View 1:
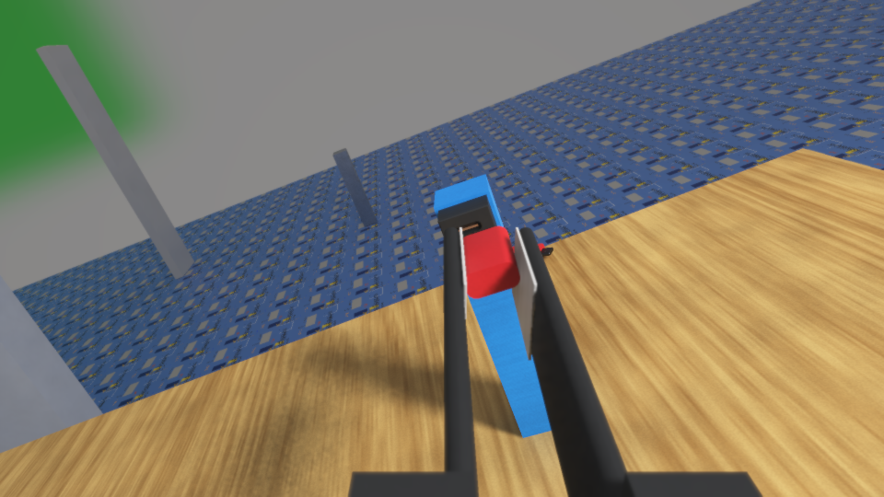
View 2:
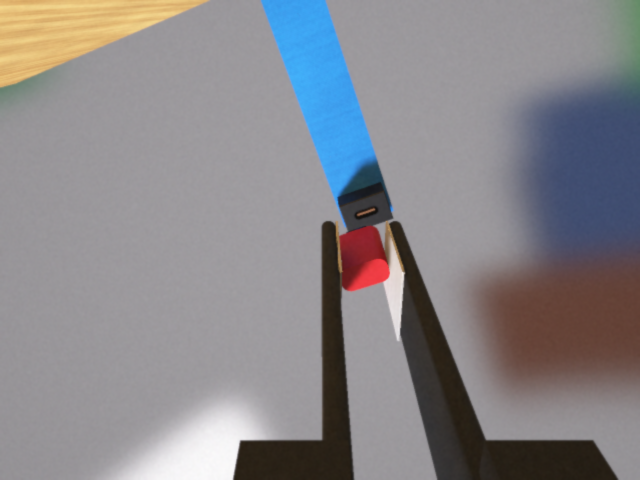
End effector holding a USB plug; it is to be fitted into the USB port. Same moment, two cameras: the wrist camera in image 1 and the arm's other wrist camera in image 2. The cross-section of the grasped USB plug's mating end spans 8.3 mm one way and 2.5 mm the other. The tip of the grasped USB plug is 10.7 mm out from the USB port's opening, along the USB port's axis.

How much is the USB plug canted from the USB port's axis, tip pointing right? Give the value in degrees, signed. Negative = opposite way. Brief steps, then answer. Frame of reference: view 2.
Tip at [356, 231]
30 mm back along its center line: [363, 271]
If it were straight, that would be at [365, 271]
The difference has a component of 1.6 px left
At about 3.44 px/mm, that's 1.6 / 3.44 = 0.5 mm
Its tail end leans asin(0.5 / 30) = 1° that way, so its tip points right
Answer: 1
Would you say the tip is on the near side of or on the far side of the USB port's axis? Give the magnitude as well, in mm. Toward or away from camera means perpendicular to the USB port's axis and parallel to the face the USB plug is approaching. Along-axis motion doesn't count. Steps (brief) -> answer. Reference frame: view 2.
View 2: tip at [356, 231], USB port at [366, 212]
View 1: tip at [483, 233], USB port at [468, 228]
Let g be the gap along the axis, d the offset away from view 2's camera, and s the offset to the right in view 2
s ≈ -4.8 mm
In view 2 it looks 5.3 mm out along the axis: 0.36 g + 0.93 d + 0.03 s = 5.3
In view 1 it looks 1.6 mm out along the axis: 0.37 g - 0.92 d + 0.16 s = 1.6
Solving: g = 10.7 mm, d = 1.7 mm
Answer: Far side, 1.7 mm
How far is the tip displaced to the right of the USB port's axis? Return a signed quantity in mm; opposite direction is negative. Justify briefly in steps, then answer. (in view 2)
Tip at [356, 231], USB port at [366, 212]
Gap along the axis ≈ 10.7 mm
Pushed straight in, it lands at [354, 220]
Its miss has a component of 13.3 px left
Scale that way ≈ 2.76 px/mm
Offset = 13.3 / 2.76 = 4.8 mm
Answer: -4.8
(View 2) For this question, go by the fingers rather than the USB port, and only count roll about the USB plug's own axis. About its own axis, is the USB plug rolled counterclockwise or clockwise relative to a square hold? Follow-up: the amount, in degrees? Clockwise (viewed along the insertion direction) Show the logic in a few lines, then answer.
Across its tip, its midline runs from [345, 235] to [368, 228]
Square in the fingers, that would run from [345, 231] to [368, 231]
So it's rolled about 20° counterclockwise
Answer: Counterclockwise, 20°
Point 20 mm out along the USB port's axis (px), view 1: [470, 253]
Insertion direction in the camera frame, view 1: [0.02, -0.40, 0.92]
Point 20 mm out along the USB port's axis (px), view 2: [372, 234]
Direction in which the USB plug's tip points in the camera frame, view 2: [0.00, -0.40, 0.92]
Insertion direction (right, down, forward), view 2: [-0.02, -0.40, 0.92]
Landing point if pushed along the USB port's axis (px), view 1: [481, 220]
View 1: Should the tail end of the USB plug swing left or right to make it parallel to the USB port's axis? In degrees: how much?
Left, 1°
